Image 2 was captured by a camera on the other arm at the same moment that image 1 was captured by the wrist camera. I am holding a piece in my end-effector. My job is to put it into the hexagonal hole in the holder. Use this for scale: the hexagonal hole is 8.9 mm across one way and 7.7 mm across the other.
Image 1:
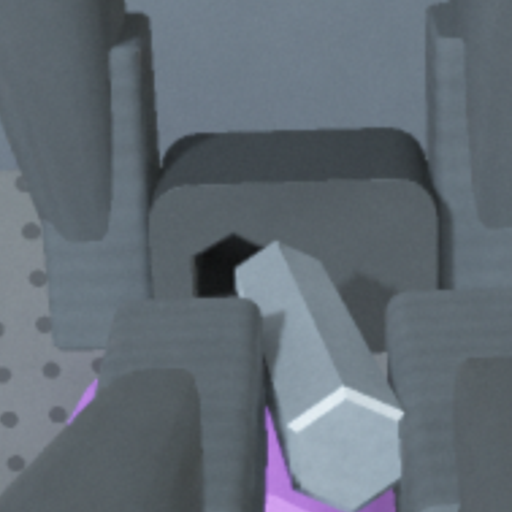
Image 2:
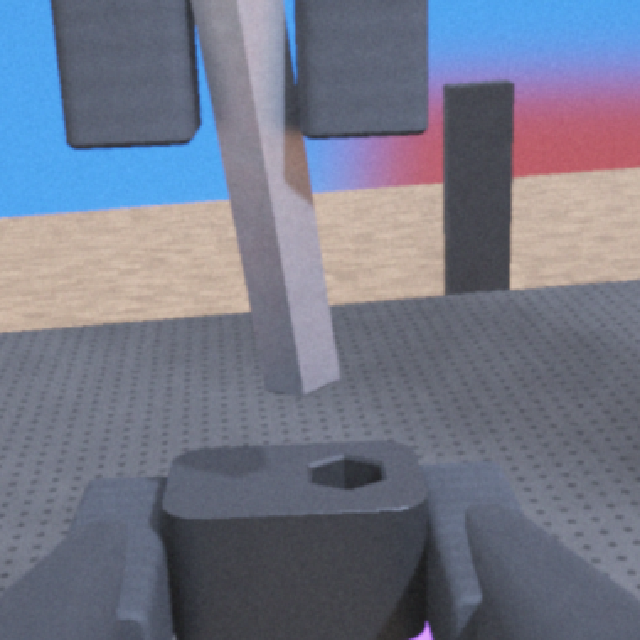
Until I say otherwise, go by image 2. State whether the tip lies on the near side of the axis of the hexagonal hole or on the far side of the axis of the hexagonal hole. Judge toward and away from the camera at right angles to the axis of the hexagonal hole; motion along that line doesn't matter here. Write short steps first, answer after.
Image 2: tip at (302, 378), hexagonal hole at (346, 471)
Image 1: tip at (279, 286), hexagonal hole at (235, 278)
Let g be the gap along the axis, d the offset away from image 2's camera, and s the offset to the right in image 2
s ≈ -4.4 mm
In image 2 it looks 9.6 mm out along the axis: 0.91 g + 0.41 d + 0.01 s = 9.6
In image 1 it looks 0.4 mm out along the axis: 0.39 g + 0.91 d + 0.09 s = 0.4
Solving: g = 12.6 mm, d = -4.5 mm
So: near side
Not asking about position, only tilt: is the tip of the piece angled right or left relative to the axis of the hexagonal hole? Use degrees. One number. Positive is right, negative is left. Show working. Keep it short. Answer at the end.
Tip at (302, 378)
30 mm back along its center line: (251, 84)
If it were straight, that would be at (289, 71)
The difference has a component of 36.2 px left
At about 11.1 px/mm, that's 36.2 / 11.1 = 3.3 mm
Its back end leans asin(3.3 / 30) = 6° that way, so its tip points right
So: 6
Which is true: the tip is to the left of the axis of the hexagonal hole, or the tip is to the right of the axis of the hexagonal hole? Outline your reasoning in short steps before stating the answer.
Tip at (302, 378), hexagonal hole at (346, 471)
Gap along the axis ≈ 12.6 mm
Pushed straight in, it lands at (306, 490)
Its miss has a component of 40.4 px left
Scale that way ≈ 9.23 px/mm
Offset = 40.4 / 9.23 = 4.4 mm
So: left
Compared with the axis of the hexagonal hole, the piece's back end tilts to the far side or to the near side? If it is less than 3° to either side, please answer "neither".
near side
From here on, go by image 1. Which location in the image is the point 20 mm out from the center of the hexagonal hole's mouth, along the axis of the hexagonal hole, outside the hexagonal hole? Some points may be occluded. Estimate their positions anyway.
(227, 369)
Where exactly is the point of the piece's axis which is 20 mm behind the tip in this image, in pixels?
(303, 345)
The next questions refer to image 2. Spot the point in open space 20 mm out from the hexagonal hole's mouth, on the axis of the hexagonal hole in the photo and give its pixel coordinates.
(341, 295)
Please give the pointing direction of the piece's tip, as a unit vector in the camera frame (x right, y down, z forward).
[0.15, 0.85, 0.50]
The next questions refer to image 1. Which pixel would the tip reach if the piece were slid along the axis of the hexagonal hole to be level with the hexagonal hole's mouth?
(280, 234)
